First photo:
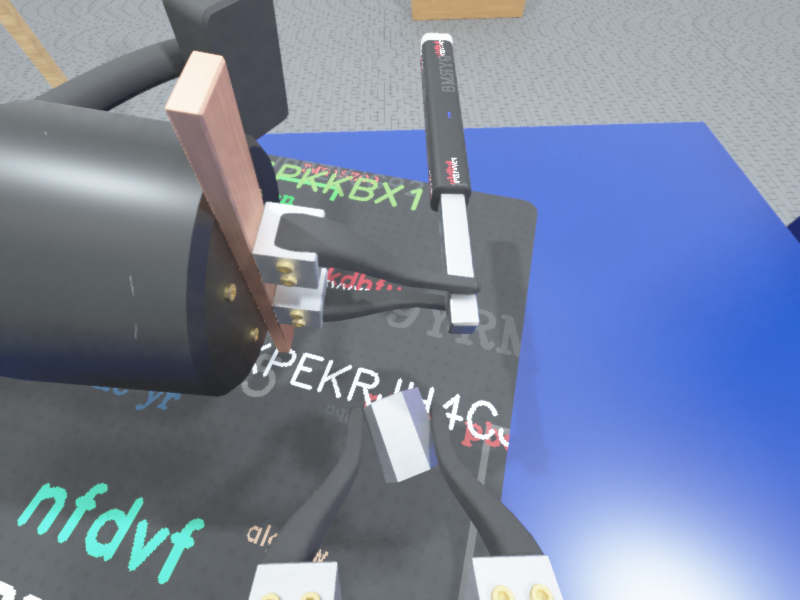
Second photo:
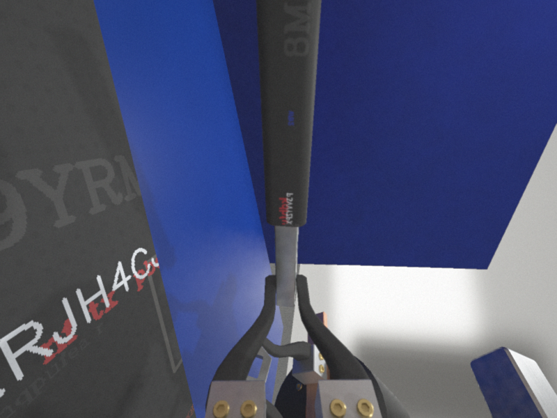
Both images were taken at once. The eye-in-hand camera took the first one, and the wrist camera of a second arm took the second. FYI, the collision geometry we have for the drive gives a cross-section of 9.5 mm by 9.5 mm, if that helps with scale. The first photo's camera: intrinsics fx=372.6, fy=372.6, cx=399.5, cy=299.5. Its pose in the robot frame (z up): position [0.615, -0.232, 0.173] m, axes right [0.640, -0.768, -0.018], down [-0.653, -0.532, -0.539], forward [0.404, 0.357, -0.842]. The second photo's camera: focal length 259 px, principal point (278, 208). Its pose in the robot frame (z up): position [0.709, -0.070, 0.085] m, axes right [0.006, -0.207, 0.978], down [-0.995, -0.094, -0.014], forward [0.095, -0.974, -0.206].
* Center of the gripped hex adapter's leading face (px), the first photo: (389, 397)
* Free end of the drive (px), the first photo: (463, 329)
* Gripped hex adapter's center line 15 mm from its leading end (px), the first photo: (404, 440)
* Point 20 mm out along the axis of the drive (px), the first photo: (469, 388)
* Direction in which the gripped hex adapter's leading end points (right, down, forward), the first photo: [-0.36, -0.89, 0.30]
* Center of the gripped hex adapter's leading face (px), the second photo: (251, 364)
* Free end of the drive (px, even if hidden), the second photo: (285, 299)
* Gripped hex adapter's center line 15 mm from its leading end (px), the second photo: (252, 365)
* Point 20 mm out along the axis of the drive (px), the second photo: (285, 320)
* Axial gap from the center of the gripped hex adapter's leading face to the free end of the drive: 19.6 mm
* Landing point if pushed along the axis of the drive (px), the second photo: (248, 344)
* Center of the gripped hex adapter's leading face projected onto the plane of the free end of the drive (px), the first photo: (389, 344)
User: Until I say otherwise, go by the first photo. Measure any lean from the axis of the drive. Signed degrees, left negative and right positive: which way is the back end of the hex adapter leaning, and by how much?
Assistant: +19°
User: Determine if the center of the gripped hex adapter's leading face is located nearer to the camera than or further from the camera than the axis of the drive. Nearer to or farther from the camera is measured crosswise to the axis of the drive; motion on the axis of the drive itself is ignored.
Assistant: Further
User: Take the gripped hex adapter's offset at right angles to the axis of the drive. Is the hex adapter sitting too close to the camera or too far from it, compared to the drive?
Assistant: Too far
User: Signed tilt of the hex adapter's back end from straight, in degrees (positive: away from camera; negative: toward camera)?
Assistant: +8°
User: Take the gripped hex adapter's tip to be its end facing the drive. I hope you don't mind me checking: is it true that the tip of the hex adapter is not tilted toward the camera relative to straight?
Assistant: No
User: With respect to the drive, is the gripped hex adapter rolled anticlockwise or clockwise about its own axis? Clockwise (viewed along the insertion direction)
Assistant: Anticlockwise
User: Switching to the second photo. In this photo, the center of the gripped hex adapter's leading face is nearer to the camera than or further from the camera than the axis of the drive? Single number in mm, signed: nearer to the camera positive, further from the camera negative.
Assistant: +21.8
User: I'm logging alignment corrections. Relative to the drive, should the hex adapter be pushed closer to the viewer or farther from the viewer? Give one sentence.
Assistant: It should be pushed farther from the viewer.
